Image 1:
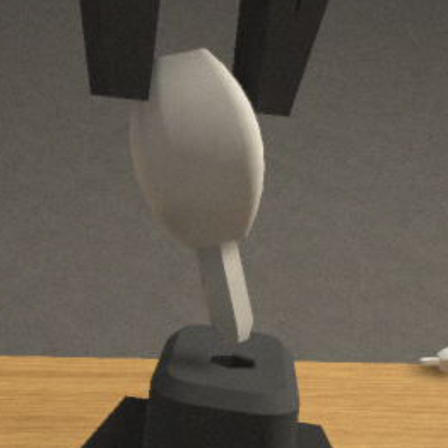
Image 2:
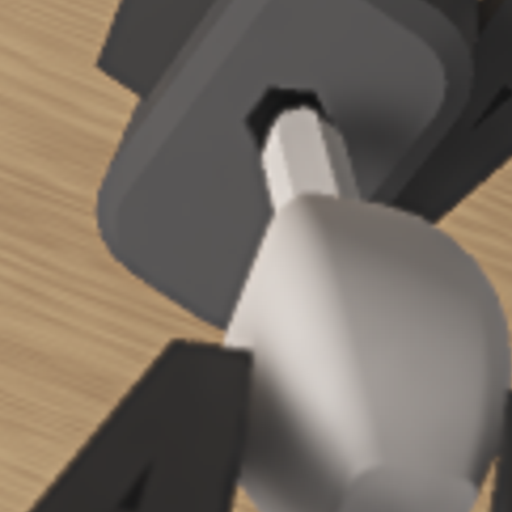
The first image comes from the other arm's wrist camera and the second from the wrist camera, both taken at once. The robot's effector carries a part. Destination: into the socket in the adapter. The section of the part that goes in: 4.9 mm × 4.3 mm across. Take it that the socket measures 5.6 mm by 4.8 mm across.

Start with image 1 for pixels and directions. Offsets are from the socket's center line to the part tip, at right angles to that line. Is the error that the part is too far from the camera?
No

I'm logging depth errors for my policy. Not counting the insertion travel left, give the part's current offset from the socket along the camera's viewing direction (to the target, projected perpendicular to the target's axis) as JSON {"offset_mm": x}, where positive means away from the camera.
{"offset_mm": -1}

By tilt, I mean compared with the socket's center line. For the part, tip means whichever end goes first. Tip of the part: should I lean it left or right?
Left.

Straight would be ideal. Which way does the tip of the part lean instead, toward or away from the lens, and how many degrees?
Toward the lens, 2°
